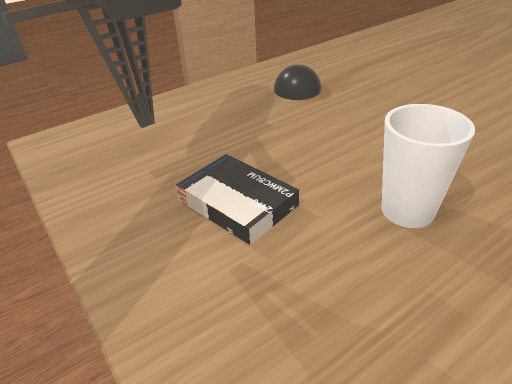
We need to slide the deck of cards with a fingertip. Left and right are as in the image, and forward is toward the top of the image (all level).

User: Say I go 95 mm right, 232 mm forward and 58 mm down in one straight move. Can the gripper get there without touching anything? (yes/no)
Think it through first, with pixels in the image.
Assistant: Path of the gripper's tip: (147, 125) to (265, 72)
Height above the table: 83 mm to 26 mm
Nothing is in the way.
Answer: yes
